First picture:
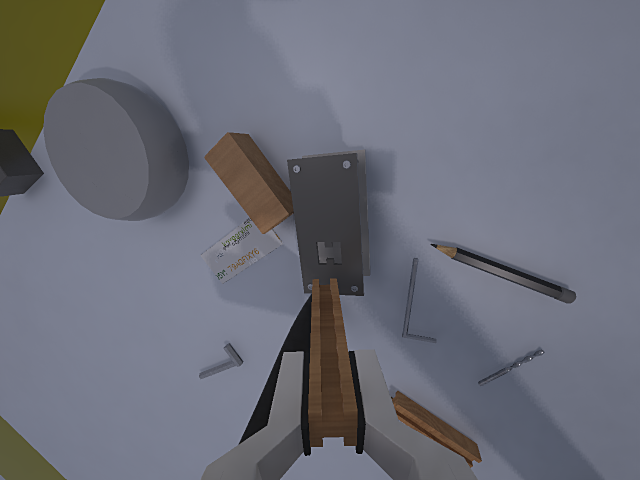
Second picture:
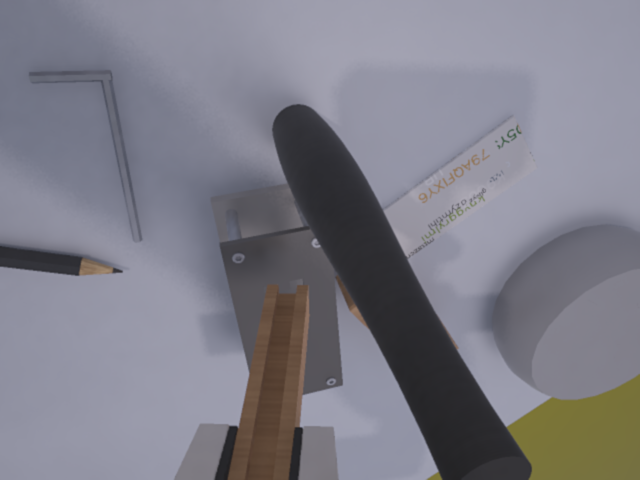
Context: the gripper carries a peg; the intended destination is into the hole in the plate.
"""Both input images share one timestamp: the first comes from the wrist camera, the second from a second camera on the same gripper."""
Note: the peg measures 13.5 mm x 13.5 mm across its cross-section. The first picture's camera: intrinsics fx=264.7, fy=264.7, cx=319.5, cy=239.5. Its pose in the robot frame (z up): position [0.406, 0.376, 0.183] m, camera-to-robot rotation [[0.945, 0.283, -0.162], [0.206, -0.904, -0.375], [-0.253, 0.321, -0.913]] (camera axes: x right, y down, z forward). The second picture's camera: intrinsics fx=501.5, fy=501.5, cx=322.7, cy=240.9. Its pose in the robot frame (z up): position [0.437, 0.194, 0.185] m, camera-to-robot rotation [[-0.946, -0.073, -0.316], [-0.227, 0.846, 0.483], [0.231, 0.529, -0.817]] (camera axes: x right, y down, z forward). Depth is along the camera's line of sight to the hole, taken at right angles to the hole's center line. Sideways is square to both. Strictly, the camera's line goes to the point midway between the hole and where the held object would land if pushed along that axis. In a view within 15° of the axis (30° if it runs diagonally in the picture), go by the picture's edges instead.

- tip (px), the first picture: (324, 289)
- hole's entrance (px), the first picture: (329, 253)
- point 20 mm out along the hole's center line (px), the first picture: (320, 267)
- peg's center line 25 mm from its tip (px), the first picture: (326, 315)
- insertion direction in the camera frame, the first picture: [0.25, -0.32, 0.91]
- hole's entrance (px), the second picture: (286, 297)
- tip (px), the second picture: (288, 300)
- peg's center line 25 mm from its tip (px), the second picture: (281, 355)
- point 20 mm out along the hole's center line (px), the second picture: (295, 333)
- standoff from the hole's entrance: 18.9 mm
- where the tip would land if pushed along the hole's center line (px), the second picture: (279, 268)
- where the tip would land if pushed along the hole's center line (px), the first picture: (331, 274)
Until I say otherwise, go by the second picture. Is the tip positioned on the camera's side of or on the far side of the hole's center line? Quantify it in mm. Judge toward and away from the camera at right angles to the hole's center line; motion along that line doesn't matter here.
14.4 mm to the camera's side
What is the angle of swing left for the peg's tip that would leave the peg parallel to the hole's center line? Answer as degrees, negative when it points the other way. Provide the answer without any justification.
15
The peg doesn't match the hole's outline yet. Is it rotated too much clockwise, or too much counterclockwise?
It's rotated too much clockwise.
